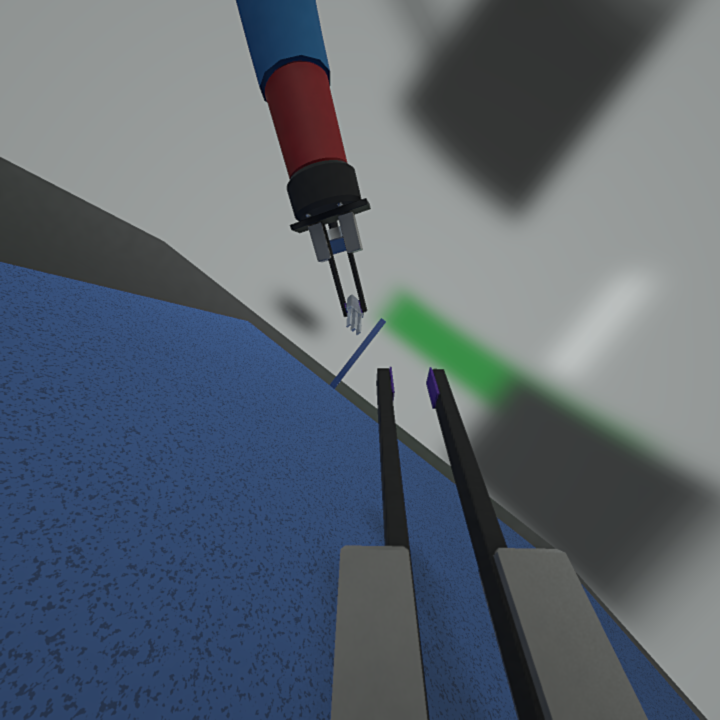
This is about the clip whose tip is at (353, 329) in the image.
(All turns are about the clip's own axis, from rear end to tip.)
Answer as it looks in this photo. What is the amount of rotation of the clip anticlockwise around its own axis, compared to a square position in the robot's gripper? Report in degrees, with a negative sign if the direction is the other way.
27
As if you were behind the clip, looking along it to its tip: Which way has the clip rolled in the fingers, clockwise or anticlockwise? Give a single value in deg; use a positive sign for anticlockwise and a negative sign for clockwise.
-27
